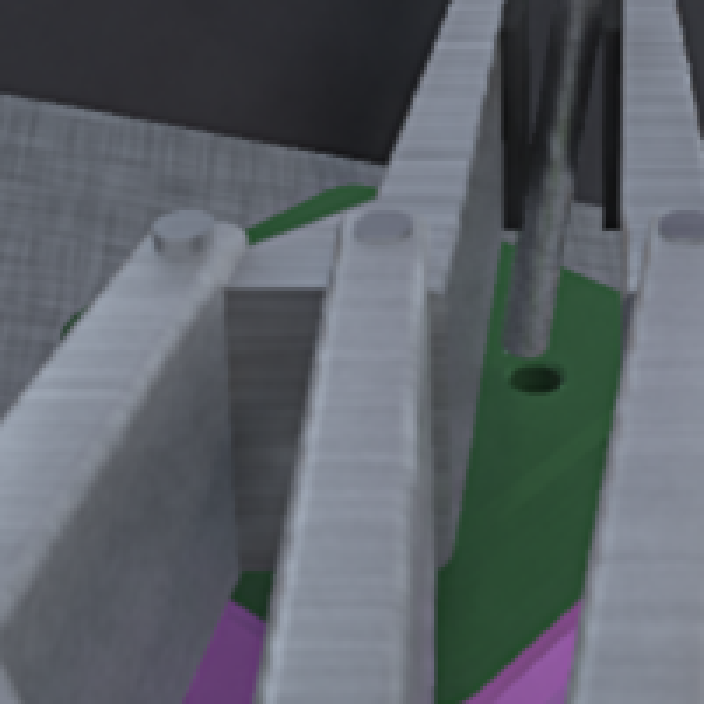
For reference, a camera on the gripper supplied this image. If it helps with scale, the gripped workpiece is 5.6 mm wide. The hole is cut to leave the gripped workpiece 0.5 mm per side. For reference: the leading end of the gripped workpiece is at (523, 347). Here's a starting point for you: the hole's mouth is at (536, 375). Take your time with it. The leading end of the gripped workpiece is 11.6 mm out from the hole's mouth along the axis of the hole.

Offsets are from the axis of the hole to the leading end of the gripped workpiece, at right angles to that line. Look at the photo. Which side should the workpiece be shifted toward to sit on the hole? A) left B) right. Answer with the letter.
B

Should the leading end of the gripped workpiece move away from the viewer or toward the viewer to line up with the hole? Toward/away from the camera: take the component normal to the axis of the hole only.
Away

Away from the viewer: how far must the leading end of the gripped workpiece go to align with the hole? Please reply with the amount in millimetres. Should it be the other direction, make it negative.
13

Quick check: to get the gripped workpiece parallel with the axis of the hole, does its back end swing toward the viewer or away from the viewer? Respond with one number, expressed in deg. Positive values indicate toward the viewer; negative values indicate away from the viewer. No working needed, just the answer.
0
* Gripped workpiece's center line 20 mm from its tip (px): (549, 189)
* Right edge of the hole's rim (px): (562, 376)
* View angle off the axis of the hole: 58 deg
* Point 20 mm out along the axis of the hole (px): (544, 228)
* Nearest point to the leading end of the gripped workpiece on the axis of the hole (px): (541, 290)
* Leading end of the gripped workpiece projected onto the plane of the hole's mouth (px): (518, 437)
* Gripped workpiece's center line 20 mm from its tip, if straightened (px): (531, 187)
